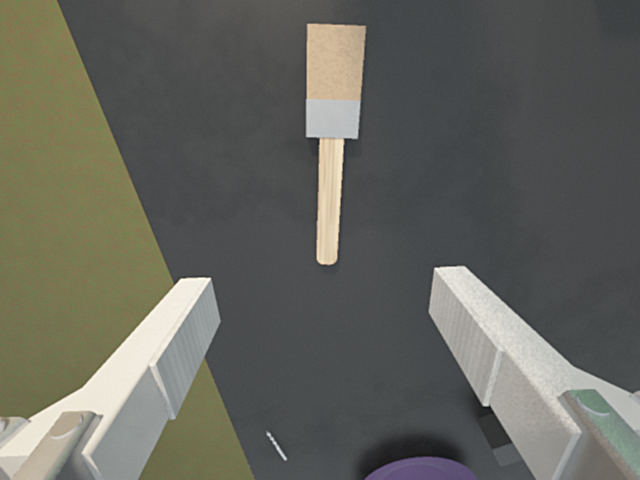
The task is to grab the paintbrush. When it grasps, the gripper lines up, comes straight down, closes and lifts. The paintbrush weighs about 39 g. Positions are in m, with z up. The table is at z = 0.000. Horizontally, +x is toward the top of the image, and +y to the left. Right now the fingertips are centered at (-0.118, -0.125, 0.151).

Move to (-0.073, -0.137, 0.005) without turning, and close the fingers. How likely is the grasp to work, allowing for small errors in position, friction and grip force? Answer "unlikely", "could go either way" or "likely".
likely

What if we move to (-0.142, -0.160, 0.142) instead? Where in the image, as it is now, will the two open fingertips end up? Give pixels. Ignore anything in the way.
(309, 332) and (494, 324)

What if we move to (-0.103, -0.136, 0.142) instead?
(247, 255) and (457, 246)
